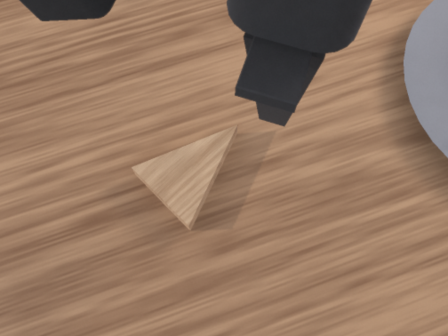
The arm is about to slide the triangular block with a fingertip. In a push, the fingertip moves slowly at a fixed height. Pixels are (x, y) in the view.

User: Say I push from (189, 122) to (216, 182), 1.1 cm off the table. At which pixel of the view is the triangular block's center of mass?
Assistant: (187, 175)

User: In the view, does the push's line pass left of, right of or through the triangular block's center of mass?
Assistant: Right of it

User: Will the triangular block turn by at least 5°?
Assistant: Yes.
